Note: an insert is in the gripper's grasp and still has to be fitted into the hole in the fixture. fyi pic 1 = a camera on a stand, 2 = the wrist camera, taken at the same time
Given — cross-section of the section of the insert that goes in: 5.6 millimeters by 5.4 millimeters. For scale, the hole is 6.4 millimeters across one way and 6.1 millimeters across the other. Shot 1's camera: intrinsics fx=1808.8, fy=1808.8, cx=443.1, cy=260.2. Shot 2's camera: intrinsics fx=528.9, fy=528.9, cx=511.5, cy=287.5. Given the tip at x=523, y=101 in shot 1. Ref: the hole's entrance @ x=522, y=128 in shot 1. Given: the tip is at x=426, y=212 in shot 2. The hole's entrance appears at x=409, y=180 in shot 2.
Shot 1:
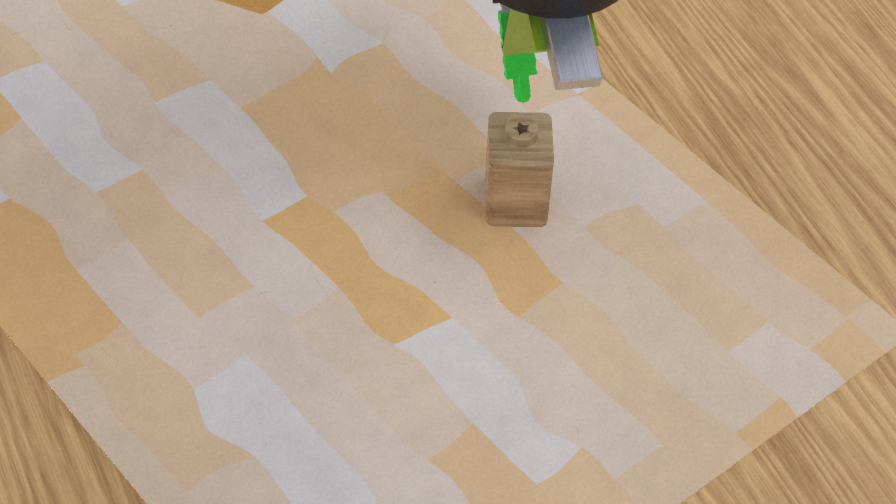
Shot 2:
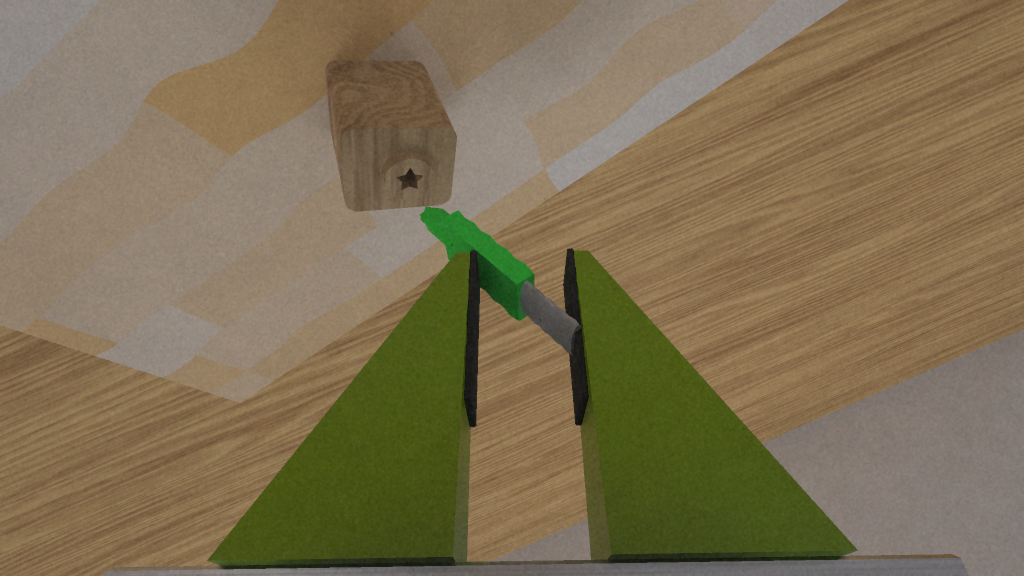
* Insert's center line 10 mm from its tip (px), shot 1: x=520, y=74
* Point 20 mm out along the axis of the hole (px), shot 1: x=525, y=87
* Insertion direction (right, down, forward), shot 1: [-0.03, 0.64, 0.76]
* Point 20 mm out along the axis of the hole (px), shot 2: x=429, y=238
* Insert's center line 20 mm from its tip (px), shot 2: x=481, y=259
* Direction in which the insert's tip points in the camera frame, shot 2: [-0.63, -0.54, 0.56]
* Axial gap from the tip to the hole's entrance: 12.1 mm
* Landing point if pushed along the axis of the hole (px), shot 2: x=415, y=179
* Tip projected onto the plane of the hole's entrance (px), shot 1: x=521, y=125
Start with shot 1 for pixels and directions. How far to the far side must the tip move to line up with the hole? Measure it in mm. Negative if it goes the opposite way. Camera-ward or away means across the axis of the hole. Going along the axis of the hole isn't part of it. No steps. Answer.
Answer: -1.3
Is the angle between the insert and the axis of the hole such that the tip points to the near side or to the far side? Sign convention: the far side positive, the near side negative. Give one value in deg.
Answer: -19
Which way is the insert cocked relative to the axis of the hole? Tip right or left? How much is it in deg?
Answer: 10° right
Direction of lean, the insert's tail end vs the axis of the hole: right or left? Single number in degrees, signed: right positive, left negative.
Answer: -10
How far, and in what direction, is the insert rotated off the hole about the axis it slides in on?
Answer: 11 degrees counterclockwise
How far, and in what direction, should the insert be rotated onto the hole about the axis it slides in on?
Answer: 11 degrees clockwise
